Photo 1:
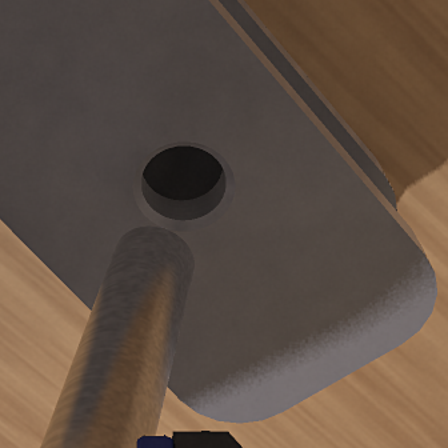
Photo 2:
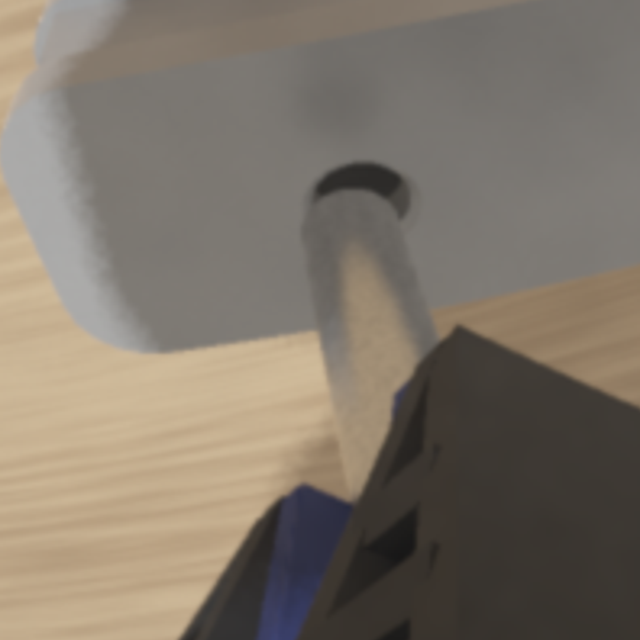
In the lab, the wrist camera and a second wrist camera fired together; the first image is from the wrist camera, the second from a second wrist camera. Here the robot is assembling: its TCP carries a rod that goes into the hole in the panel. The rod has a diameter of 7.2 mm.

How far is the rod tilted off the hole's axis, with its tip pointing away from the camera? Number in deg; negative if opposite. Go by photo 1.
-1
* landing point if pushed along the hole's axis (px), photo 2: (342, 167)
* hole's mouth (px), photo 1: (183, 187)
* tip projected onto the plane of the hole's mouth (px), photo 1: (153, 217)
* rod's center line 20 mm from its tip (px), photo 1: (106, 417)
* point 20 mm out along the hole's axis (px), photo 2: (388, 396)
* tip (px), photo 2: (350, 232)
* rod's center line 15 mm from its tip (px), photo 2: (383, 358)
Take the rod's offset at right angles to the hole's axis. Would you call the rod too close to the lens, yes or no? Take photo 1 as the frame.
No
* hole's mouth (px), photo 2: (362, 207)
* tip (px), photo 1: (153, 261)
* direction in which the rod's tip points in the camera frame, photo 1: [0.28, -0.43, 0.86]
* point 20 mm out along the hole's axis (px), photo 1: (193, 312)
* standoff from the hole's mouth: 7.7 mm
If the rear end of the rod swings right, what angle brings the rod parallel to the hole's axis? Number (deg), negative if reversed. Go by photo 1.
10
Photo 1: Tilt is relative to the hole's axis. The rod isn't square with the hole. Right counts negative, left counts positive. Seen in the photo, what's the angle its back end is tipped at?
10°
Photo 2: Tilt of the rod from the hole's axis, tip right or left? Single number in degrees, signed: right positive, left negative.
-4
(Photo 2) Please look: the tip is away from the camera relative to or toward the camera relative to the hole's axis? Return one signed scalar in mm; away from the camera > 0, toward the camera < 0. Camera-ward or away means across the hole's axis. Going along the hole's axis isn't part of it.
-4.2
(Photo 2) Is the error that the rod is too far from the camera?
No
